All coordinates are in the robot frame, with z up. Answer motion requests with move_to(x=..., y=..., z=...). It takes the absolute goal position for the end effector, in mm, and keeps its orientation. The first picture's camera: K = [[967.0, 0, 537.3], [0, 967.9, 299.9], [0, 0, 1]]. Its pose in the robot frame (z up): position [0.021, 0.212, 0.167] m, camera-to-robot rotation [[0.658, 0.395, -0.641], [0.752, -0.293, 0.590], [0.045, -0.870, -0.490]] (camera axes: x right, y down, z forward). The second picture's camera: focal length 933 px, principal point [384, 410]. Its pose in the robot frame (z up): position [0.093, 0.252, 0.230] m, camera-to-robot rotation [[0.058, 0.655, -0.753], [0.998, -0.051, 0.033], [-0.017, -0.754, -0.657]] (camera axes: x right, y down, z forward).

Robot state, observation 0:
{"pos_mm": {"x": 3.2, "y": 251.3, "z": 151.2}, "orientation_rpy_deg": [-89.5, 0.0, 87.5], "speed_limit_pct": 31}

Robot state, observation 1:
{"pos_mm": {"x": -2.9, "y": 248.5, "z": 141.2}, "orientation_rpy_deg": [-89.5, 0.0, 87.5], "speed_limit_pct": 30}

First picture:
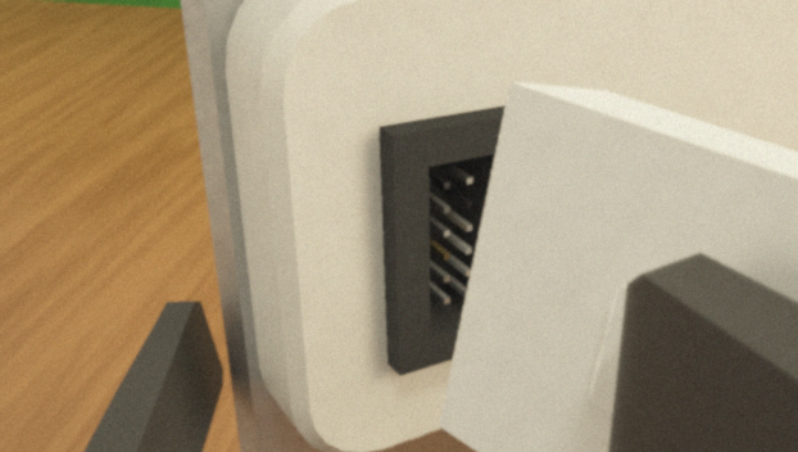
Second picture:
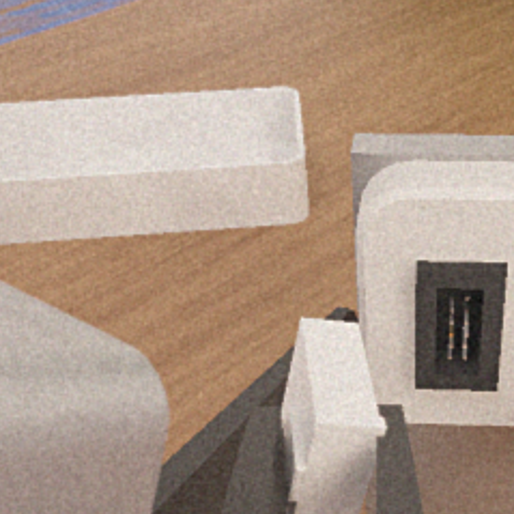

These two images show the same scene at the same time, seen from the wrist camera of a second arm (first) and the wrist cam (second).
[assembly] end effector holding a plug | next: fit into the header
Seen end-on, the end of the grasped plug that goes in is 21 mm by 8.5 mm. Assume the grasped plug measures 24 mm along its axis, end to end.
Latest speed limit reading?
30%
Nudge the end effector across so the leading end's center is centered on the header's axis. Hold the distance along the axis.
move_to(x=-0.2, y=270.7, z=117.4)
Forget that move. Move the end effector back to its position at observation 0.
move_to(x=3.2, y=251.3, z=151.2)
